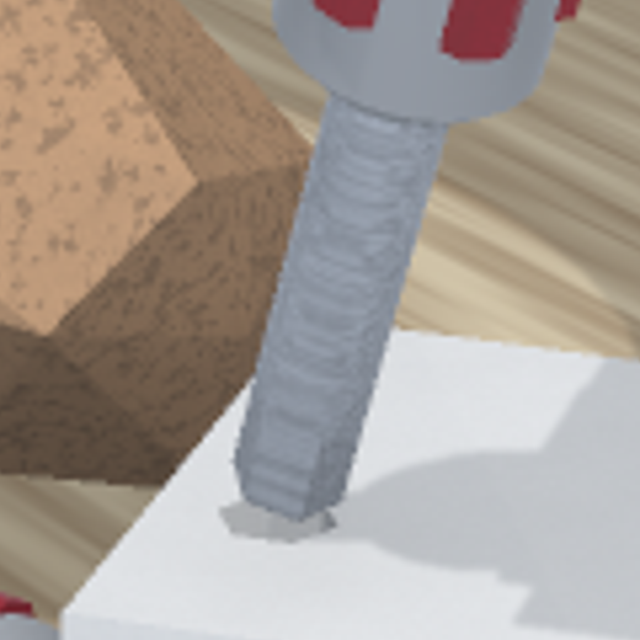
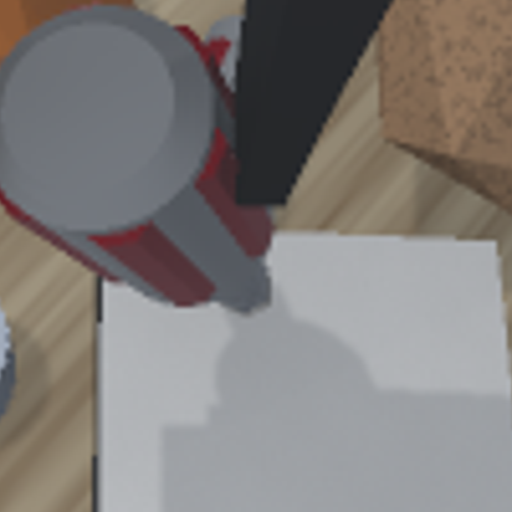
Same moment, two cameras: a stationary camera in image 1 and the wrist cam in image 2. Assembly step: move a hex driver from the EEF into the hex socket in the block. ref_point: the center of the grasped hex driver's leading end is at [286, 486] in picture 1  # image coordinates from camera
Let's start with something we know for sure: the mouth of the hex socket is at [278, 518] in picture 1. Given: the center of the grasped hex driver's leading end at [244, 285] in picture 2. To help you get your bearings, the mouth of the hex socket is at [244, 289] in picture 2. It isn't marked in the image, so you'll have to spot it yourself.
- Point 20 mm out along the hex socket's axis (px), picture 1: [284, 299]
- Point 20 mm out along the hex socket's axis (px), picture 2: [257, 235]
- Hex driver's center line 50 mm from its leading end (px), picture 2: [187, 219]
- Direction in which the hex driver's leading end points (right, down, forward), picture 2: [0.21, -0.01, 0.98]
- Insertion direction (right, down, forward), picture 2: [-0.04, 0.25, 0.97]
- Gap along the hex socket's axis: 3.2 mm
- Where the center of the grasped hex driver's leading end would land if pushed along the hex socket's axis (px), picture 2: [242, 293]
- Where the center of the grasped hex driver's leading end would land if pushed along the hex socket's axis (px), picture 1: [285, 520]
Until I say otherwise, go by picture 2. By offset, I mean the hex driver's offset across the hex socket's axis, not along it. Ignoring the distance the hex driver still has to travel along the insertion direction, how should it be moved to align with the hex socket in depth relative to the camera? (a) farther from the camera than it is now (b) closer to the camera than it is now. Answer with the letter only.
a
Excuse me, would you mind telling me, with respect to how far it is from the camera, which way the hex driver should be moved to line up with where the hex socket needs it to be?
Farther from the camera
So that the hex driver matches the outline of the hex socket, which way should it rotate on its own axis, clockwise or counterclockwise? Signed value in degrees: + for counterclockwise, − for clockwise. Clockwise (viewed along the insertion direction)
0.0
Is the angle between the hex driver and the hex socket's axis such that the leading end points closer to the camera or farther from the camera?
Farther
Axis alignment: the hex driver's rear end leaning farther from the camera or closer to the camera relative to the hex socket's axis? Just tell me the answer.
Closer
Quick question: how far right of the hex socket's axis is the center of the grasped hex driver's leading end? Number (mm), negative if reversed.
-0.2
